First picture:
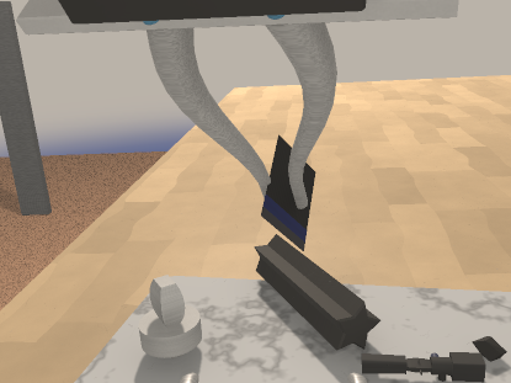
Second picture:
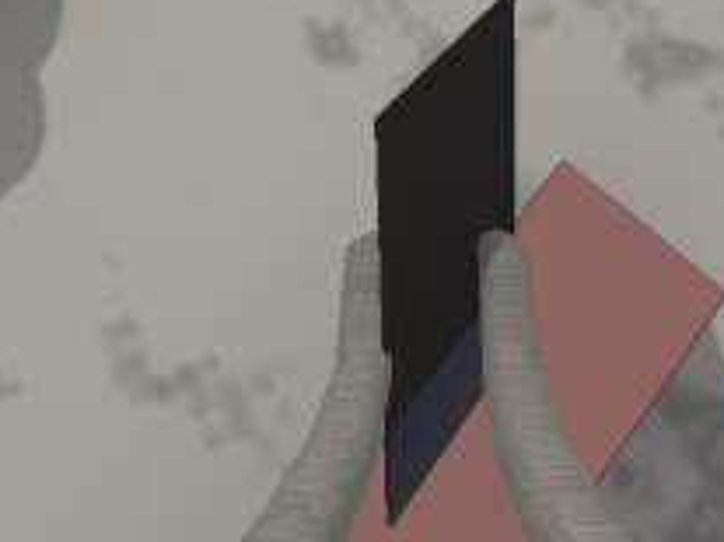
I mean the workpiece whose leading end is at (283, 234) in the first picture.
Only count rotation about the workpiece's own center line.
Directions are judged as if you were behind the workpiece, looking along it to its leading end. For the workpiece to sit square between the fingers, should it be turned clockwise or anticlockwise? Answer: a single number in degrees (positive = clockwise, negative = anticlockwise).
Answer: -27

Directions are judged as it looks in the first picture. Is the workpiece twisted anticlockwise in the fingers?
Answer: yes

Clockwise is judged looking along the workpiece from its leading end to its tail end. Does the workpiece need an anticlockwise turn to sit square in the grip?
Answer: no
